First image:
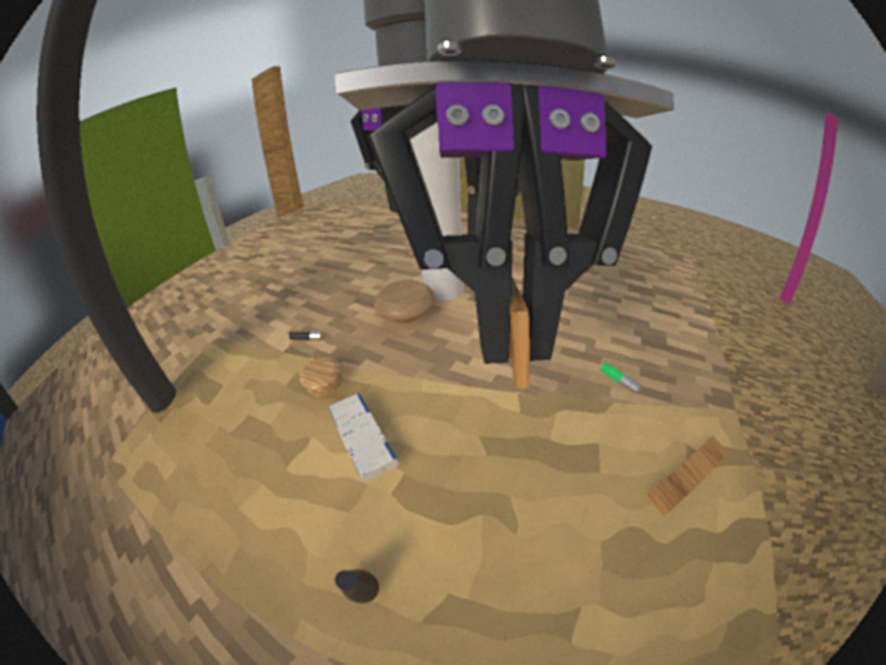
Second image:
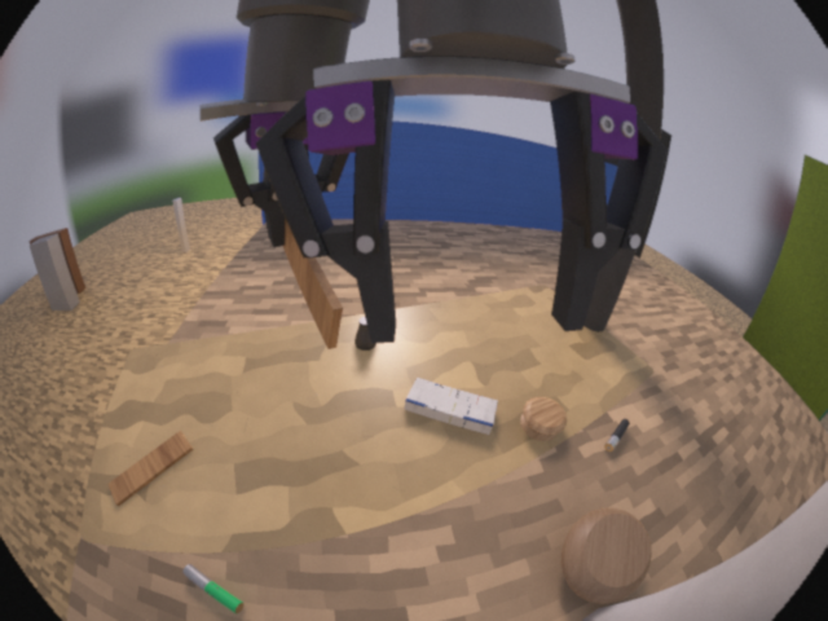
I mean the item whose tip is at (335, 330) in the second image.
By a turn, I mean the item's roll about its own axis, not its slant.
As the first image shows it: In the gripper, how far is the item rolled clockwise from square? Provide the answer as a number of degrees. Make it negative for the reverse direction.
-5
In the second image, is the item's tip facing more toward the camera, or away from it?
toward
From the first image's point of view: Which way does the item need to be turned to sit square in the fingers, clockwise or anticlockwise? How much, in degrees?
5 deg clockwise
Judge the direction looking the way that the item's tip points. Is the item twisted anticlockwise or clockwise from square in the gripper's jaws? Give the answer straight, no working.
anticlockwise
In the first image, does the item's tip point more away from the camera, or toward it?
away
